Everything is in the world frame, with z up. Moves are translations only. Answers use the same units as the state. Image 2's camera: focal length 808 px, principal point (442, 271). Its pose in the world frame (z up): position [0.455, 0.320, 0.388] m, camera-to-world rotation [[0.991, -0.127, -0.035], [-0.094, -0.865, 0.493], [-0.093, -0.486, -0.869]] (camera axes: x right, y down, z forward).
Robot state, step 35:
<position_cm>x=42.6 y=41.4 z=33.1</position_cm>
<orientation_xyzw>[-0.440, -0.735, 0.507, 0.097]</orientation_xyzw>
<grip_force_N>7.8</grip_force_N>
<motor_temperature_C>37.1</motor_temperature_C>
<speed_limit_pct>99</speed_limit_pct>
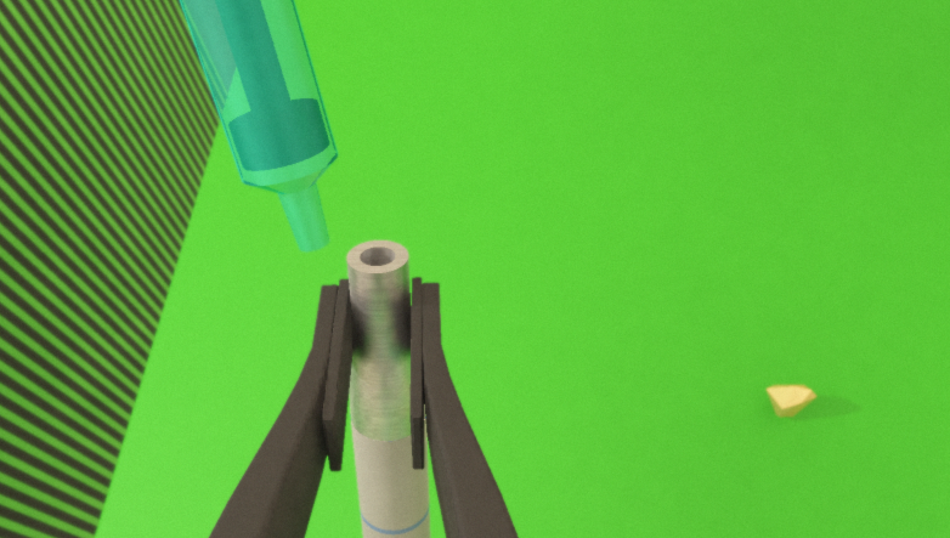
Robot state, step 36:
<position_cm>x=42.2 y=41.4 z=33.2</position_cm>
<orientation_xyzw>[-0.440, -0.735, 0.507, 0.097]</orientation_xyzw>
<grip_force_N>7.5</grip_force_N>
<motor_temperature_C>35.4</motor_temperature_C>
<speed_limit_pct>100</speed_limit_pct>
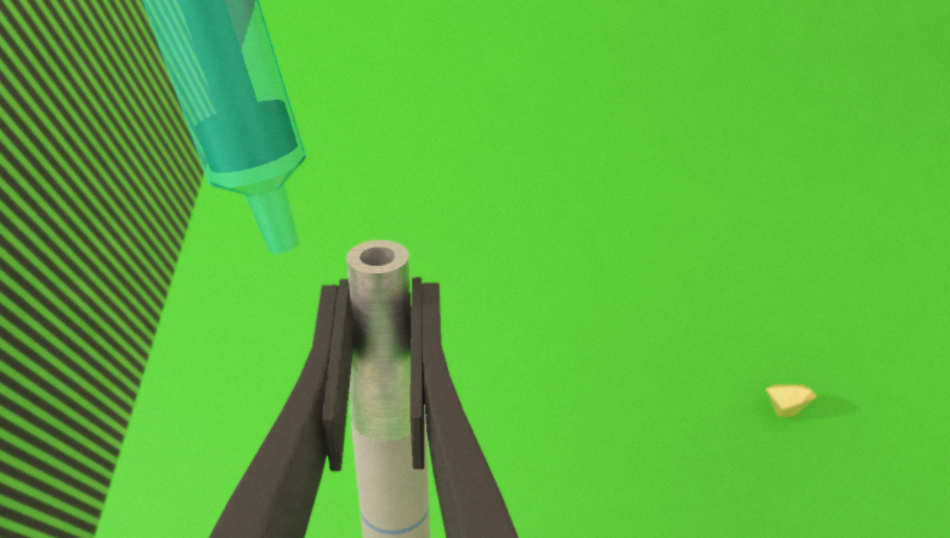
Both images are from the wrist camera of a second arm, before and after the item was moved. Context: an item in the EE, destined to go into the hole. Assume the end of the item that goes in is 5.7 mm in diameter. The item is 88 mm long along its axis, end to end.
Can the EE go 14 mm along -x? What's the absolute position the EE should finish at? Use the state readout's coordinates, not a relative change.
x=40.8 y=41.4 z=33.2
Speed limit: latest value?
100%
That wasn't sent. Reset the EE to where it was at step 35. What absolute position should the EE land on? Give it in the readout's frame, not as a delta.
x=42.6 y=41.4 z=33.1
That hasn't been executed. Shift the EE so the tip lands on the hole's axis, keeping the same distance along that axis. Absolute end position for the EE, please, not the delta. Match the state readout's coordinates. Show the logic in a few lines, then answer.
Now at x=42.2 y=41.4 z=33.2
Move by x=1.2 y=1.5 z=-0.9
x: 42.2 + 1.2 = 43.4
y: 41.4 + 1.5 = 42.9
z: 33.2 - 0.9 = 32.3
Answer: x=43.4 y=42.9 z=32.3
